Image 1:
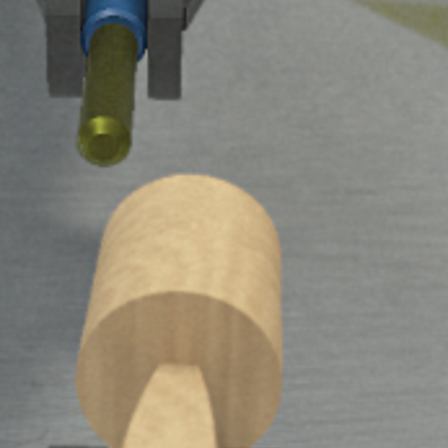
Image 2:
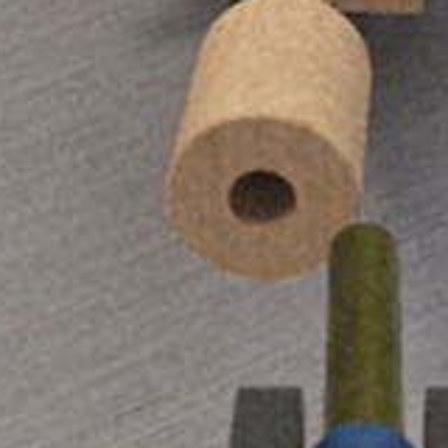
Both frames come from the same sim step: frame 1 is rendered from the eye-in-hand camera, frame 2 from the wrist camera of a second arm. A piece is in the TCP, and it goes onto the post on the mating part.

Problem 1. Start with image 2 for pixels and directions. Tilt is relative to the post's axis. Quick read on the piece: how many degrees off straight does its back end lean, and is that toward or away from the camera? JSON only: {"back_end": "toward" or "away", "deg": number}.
{"back_end": "toward", "deg": 2}
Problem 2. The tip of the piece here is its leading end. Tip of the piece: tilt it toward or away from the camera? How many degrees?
Toward, 2°
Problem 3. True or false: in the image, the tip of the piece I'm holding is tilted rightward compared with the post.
False
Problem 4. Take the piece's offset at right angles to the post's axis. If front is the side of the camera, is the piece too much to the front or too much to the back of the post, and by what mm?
Too much to the back, 4.7 mm.
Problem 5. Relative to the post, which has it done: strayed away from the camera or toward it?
away
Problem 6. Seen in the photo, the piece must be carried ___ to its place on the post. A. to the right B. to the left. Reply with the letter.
A
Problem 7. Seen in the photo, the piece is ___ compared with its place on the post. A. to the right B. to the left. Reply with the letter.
B
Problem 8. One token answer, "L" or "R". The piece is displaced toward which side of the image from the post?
L
